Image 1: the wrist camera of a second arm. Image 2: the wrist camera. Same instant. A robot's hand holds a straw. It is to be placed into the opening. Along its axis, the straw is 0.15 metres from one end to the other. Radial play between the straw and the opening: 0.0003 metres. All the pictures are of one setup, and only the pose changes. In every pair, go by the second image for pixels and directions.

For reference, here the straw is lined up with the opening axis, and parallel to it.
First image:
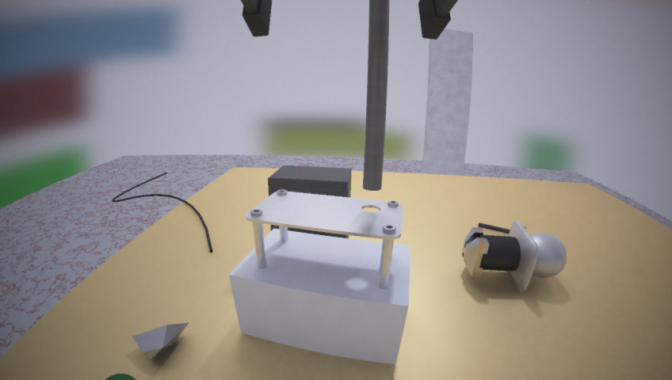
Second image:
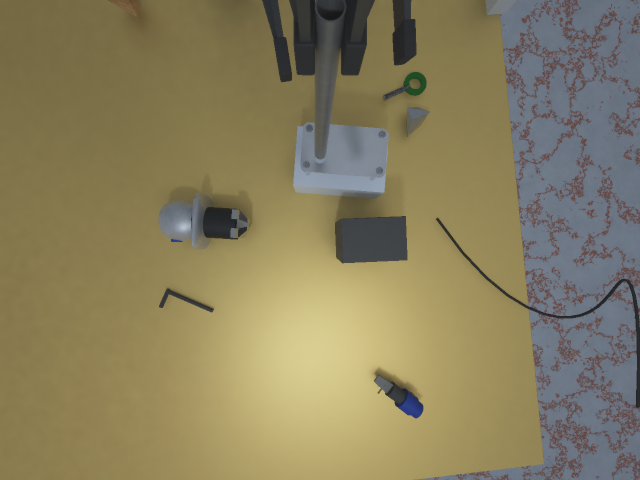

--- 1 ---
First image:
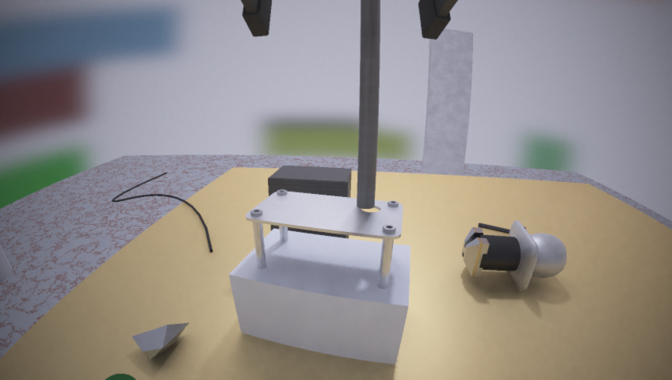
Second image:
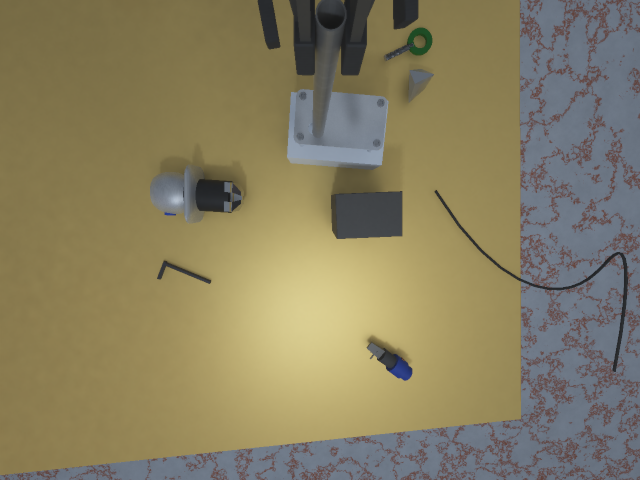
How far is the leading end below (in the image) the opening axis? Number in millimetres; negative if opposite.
3
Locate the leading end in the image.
(317, 132)
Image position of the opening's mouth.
(314, 128)
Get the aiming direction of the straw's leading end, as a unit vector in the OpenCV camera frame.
[-0.03, -0.14, 0.99]
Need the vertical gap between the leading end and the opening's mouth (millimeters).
0 mm

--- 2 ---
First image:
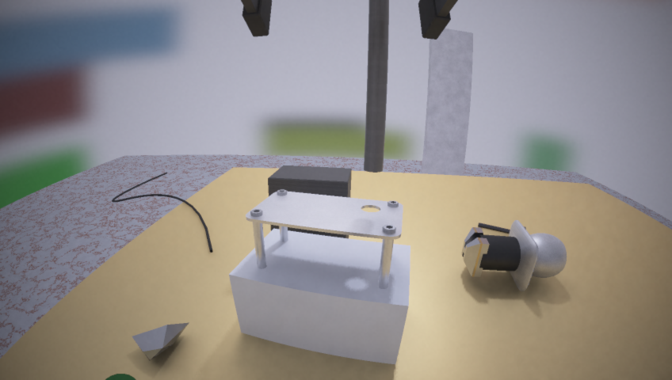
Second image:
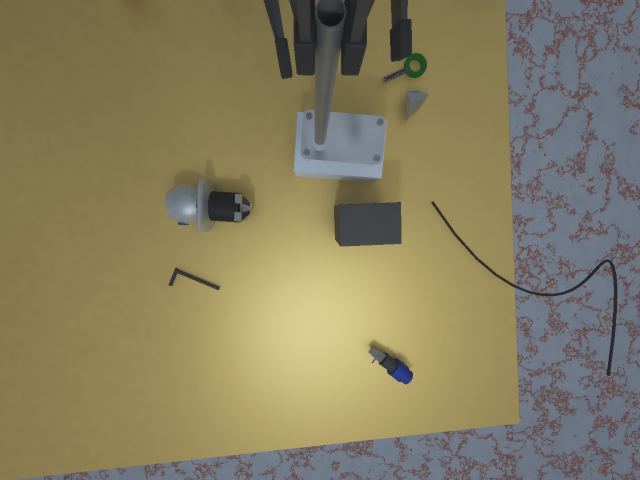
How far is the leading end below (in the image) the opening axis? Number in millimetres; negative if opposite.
0
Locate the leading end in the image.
(320, 139)
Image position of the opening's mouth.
(319, 145)
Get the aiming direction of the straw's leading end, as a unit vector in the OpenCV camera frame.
[-0.02, -0.10, 1.00]
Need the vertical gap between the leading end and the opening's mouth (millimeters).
21 mm

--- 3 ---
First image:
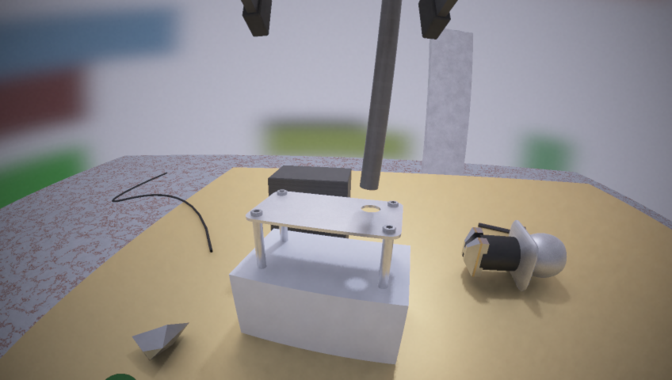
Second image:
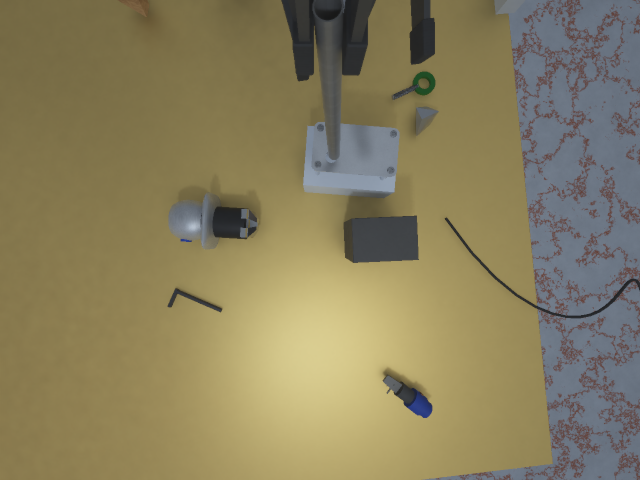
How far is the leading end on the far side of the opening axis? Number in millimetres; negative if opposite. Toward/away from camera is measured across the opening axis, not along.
-1
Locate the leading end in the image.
(334, 154)
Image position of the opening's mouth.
(331, 156)
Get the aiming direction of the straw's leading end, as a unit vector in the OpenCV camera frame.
[0.06, 0.00, 1.00]
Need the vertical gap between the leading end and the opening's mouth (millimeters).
11 mm

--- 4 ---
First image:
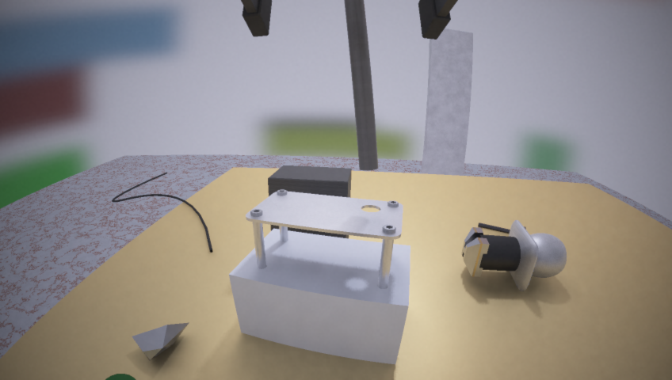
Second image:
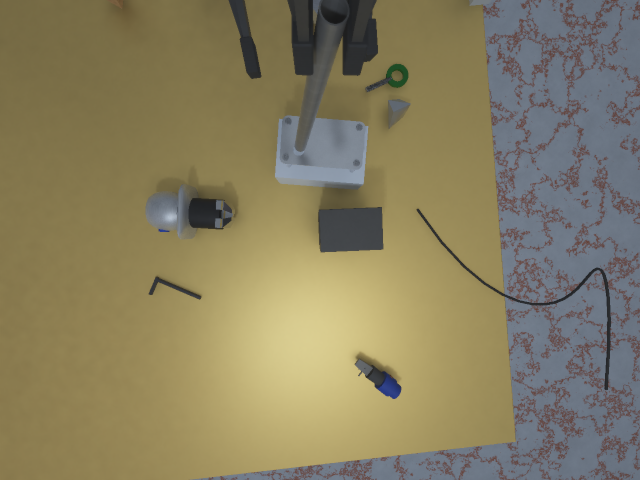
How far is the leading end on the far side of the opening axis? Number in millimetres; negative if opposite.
-3
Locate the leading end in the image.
(300, 146)
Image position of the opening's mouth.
(298, 150)
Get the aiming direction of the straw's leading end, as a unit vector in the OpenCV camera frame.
[-0.14, -0.05, 0.99]
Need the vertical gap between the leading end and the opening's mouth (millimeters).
21 mm

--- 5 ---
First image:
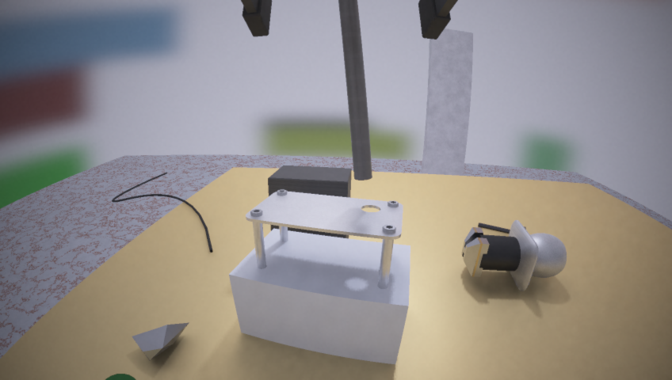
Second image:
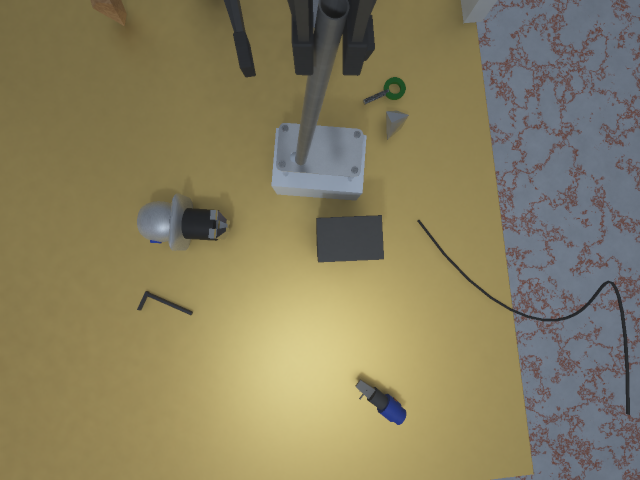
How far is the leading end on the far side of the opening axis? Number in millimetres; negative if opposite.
-8
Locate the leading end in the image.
(300, 159)
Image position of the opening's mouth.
(295, 156)
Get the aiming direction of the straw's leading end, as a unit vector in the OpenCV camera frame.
[-0.13, 0.03, 0.99]
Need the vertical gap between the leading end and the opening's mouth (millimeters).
14 mm
